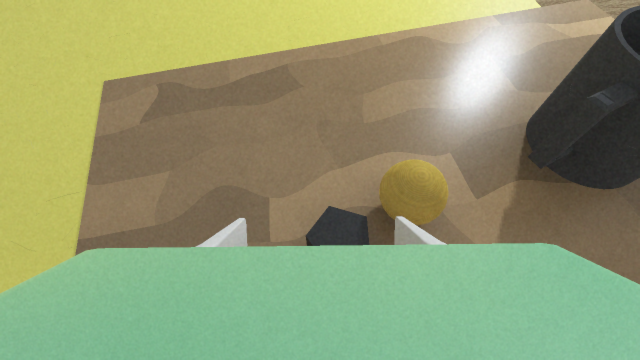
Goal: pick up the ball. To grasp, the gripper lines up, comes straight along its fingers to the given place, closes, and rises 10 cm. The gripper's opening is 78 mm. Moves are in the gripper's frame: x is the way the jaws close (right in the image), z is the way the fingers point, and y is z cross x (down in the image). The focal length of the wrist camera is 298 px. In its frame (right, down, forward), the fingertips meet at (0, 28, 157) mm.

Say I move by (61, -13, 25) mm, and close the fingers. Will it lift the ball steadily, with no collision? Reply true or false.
false

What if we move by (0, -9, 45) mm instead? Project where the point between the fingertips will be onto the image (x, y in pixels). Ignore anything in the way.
(320, 197)

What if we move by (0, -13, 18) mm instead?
(319, 200)

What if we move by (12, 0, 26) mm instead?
(340, 218)
